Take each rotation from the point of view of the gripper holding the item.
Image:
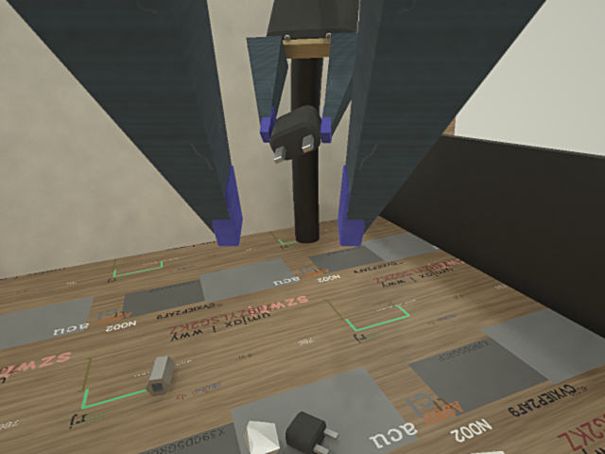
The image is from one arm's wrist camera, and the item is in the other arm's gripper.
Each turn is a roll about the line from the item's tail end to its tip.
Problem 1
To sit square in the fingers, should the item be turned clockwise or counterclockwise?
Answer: counterclockwise
